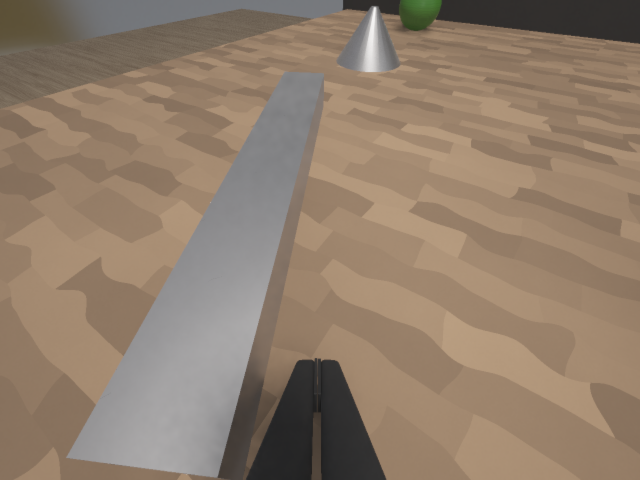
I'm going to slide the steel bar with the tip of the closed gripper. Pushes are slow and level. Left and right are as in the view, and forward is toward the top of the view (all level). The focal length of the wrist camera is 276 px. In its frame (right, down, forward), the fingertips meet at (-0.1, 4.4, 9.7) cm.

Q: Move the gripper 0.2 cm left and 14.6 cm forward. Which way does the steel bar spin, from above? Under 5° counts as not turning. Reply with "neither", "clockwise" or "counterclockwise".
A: neither
